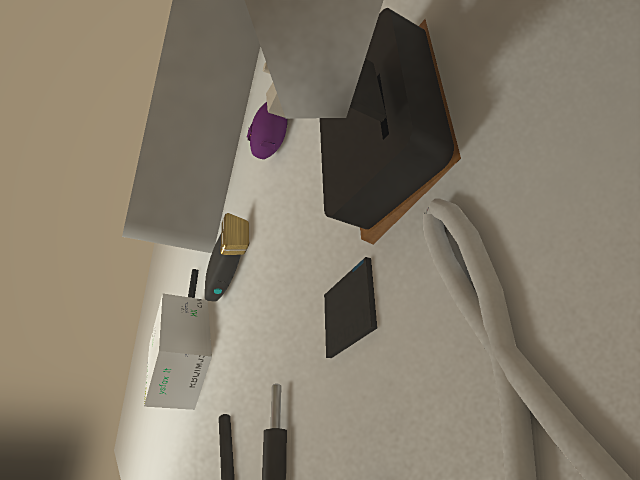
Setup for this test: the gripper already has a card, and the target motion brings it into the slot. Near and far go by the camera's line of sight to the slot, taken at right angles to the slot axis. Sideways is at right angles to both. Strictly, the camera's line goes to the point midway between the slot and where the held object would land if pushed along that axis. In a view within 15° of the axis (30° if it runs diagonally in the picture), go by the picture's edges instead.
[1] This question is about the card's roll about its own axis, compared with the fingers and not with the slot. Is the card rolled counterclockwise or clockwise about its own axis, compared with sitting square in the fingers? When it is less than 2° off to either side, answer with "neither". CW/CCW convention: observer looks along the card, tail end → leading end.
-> counterclockwise

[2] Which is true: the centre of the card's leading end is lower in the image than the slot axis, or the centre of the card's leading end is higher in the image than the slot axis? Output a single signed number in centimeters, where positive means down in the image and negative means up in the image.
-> -0.29

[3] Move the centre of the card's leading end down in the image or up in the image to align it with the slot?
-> down

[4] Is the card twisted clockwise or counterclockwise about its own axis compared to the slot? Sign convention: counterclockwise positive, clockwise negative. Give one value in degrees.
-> 4

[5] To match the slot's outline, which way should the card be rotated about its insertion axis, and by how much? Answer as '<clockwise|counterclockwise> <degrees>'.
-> clockwise 4
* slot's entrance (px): (381, 105)
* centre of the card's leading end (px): (377, 91)
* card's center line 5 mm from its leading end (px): (363, 84)
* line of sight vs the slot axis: 62°
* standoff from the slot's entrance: 0.22 cm
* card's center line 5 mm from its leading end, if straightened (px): (363, 84)
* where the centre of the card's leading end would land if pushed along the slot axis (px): (384, 94)
